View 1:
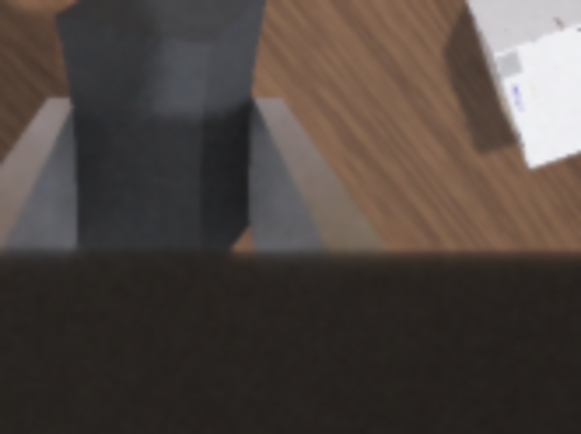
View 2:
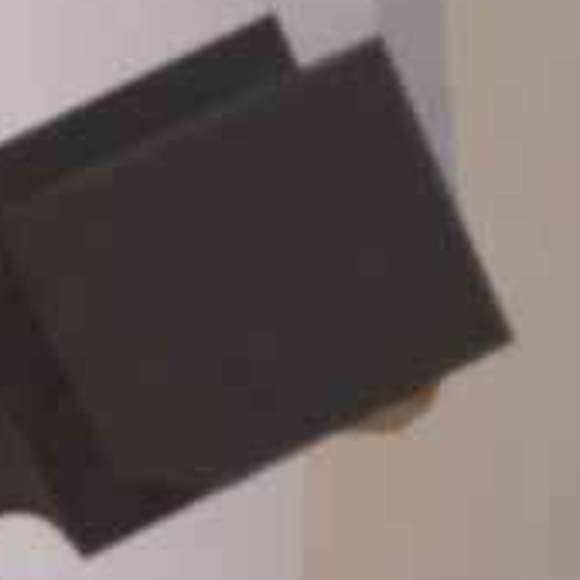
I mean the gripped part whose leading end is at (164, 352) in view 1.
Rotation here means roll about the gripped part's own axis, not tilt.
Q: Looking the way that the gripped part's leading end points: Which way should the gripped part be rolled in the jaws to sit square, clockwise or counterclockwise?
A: counterclockwise
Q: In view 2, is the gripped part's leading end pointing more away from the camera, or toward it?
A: toward
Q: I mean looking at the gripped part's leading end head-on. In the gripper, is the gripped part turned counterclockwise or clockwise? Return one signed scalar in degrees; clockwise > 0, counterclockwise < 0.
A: -25.2
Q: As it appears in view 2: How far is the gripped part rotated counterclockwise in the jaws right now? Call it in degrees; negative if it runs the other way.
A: 25.2
